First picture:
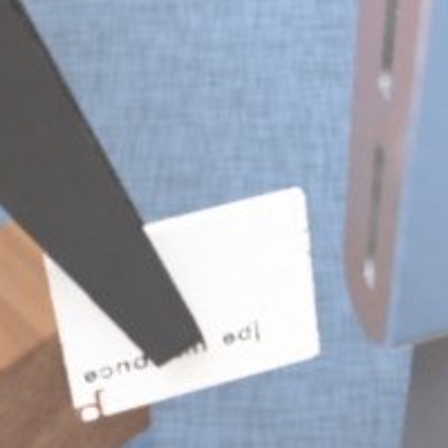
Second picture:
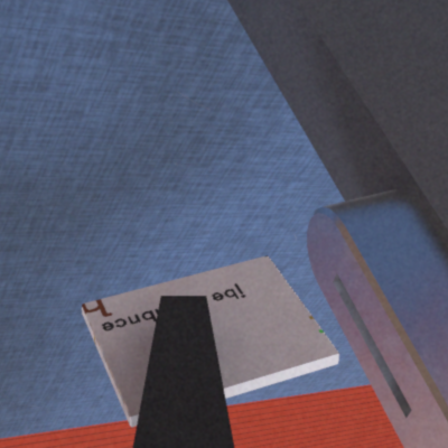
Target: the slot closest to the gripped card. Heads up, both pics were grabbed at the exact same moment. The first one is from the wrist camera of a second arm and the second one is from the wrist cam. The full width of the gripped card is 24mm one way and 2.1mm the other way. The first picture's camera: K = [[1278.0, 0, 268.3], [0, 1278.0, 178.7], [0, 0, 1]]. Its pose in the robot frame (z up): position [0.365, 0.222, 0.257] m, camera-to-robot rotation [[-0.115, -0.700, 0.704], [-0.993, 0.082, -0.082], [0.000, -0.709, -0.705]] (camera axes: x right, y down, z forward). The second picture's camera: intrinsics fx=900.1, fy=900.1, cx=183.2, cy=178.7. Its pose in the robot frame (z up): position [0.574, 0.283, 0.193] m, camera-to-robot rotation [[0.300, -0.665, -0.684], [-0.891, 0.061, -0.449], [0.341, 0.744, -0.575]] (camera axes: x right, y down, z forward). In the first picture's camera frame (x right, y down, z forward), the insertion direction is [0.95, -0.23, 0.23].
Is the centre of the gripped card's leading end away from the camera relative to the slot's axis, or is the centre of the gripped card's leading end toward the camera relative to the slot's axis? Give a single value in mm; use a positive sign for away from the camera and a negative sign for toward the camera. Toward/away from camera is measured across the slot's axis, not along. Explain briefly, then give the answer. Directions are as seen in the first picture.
The first picture: leading end at [309, 273], slot at [373, 217]
The second picture: leading end at [301, 306], slot at [370, 342]
Let g be the gap along the axis, d the offset away from the first picture's camera, and s the offset downward in the first picture
s ≈ 4.7 mm
In the first picture it looks 9.7 mm out along the axis: 0.95 g + 0.3 d = 9.7
In the second picture it looks -8.2 mm across the axis (down is positive): -0.96 d - 0.28 s = -8.2
Solving: g = 7.9 mm, d = 7.2 mm
Final answer: 7.2
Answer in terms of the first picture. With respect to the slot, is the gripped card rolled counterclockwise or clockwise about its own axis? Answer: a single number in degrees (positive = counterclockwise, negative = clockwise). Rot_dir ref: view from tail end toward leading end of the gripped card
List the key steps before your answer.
Across its leading end, its midline runs from [301, 191] to [316, 350]
Matched to the slot, that would run from [311, 208] to [306, 332]
So it's rolled about 17° counterclockwise
Final answer: 17
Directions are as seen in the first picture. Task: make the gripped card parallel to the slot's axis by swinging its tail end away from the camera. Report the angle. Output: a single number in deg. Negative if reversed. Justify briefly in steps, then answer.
If it were straight, the gripped card would be seen about 76° from end-on
It's seen about 75° from end-on
Its tail end leans 76 - 75 = 1° toward the camera, so its leading end points away from the camera
Final answer: 1
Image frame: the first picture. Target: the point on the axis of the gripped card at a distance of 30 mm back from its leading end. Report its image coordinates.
[78, 334]
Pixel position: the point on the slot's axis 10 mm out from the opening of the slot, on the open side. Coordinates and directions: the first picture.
[297, 237]
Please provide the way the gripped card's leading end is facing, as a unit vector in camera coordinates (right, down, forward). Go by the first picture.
[0.94, -0.23, 0.24]
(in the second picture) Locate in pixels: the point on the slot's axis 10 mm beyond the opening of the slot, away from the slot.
[311, 359]
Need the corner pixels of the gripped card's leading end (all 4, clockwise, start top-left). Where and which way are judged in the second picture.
[268, 255], [340, 353], [339, 363], [267, 265]
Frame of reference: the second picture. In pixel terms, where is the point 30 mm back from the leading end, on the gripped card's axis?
[117, 358]
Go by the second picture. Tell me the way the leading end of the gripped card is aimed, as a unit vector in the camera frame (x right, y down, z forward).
[0.93, -0.21, 0.29]
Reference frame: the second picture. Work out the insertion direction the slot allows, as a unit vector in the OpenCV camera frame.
[0.93, -0.20, 0.29]
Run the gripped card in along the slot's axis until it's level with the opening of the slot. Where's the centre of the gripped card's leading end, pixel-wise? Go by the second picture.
[346, 293]
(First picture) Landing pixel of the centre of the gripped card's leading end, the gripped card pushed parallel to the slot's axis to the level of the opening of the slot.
[367, 258]
